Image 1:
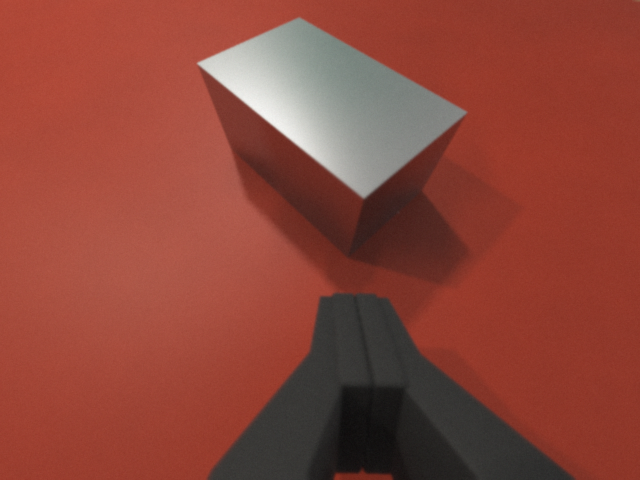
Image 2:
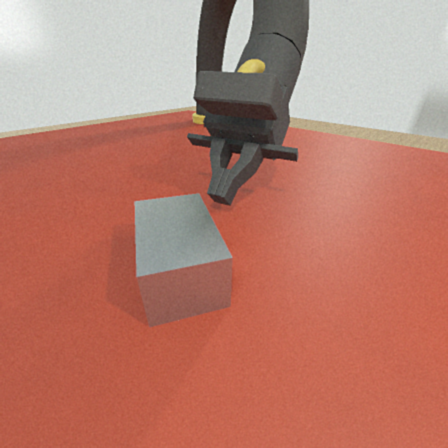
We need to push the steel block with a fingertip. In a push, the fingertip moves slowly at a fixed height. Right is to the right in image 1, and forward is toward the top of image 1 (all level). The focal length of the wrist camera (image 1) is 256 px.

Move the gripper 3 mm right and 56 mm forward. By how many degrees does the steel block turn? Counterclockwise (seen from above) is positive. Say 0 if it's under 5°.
9
